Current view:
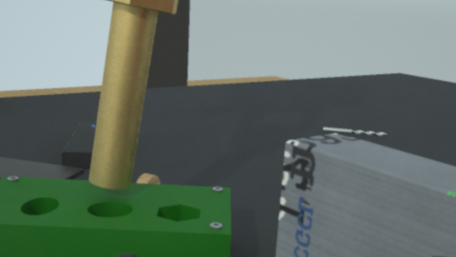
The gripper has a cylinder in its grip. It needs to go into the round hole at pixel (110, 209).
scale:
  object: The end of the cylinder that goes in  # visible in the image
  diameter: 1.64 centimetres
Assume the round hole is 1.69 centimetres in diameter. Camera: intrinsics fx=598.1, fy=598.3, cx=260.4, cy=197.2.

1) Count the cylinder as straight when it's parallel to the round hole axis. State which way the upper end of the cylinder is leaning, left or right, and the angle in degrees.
Right, 8 degrees

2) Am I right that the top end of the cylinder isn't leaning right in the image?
No

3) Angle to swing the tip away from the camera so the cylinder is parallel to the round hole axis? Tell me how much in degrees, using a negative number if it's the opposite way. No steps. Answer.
1

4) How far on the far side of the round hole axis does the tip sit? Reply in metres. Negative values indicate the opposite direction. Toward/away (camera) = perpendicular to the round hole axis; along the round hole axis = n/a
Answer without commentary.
0.0146

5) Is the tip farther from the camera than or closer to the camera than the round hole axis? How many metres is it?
0.0146 m farther
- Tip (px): (109, 182)
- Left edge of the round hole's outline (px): (87, 209)
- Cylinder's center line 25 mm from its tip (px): (119, 121)
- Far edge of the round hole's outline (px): (110, 201)
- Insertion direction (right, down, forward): [-0.07, 0.94, 0.33]
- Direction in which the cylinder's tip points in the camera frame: [-0.21, 0.94, 0.28]
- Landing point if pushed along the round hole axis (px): (110, 196)
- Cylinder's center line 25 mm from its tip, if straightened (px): (109, 120)
